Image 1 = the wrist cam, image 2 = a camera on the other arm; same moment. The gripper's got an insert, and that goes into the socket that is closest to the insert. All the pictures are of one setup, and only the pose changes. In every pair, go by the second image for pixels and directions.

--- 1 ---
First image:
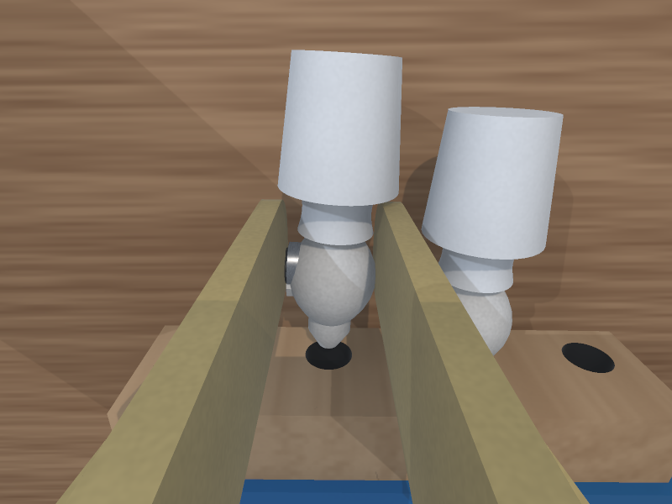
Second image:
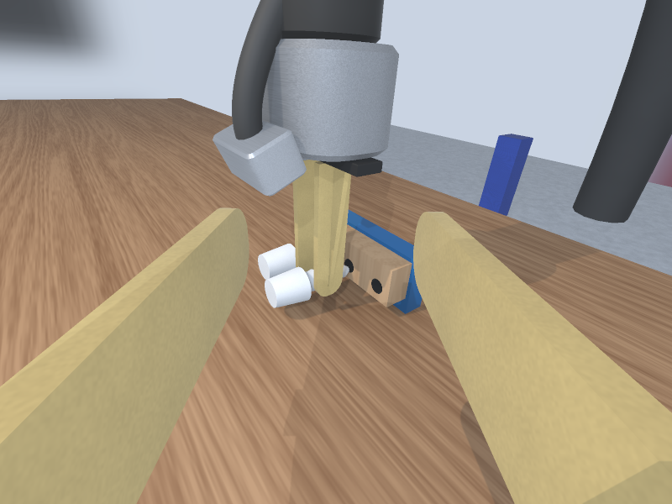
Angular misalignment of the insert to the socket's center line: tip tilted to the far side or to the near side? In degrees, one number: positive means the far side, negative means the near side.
-2
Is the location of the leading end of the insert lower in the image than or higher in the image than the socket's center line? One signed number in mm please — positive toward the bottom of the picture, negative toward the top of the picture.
2.1
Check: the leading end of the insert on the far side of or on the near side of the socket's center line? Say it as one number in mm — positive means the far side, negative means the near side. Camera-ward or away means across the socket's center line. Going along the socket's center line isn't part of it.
1.5
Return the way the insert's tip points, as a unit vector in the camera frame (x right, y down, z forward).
[0.83, -0.23, 0.51]

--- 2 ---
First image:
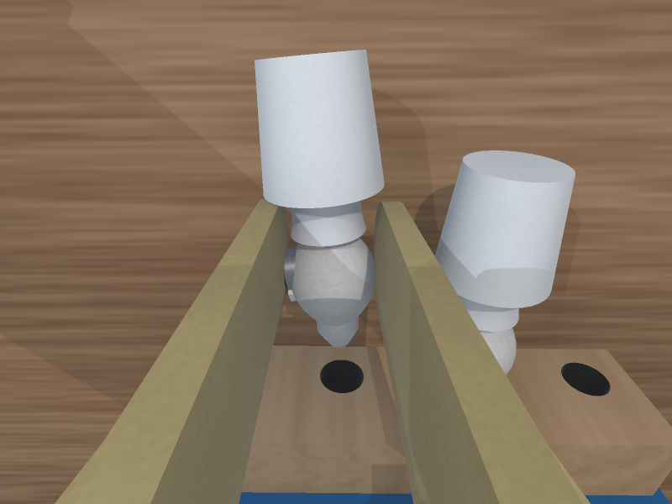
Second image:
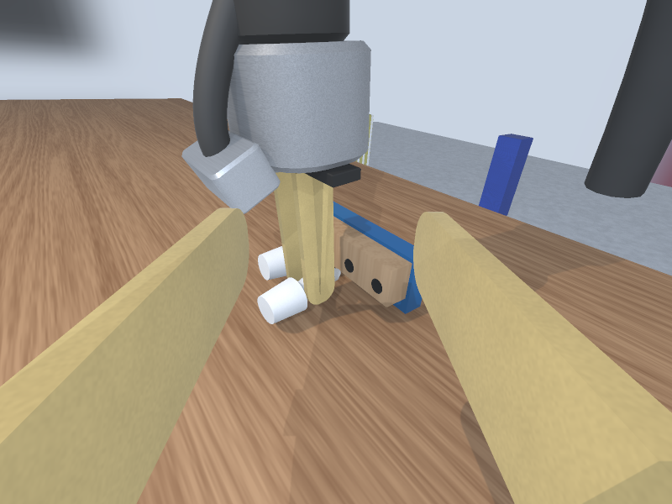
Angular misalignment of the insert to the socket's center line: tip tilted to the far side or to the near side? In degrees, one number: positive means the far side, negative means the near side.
2
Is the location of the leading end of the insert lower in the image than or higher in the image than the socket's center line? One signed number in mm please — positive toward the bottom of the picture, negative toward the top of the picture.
1.5
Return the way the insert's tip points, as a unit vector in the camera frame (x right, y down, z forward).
[0.74, -0.36, 0.57]
